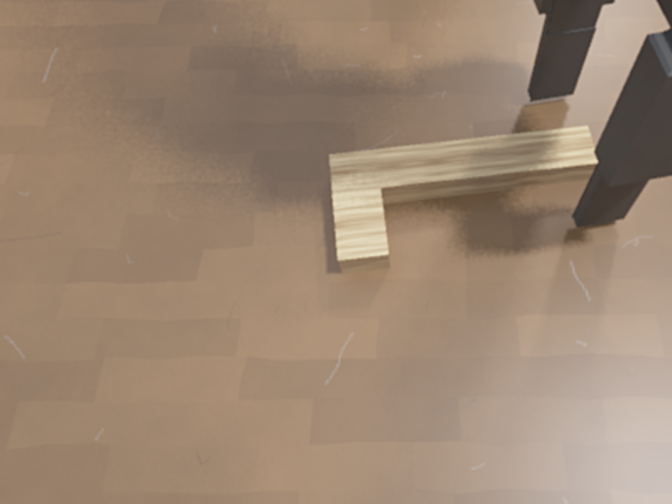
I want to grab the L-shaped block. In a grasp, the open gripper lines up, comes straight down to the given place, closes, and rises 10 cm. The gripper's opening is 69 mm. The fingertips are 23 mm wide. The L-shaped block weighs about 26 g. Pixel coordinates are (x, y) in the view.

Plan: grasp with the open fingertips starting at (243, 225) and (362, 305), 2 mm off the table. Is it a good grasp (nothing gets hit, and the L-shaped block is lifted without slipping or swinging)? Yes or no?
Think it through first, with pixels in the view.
Way in: clear.
The fingers overlap it by 10 mm from their tips.
They only catch its edge, so the first finger pushes it aside.
Answer: No
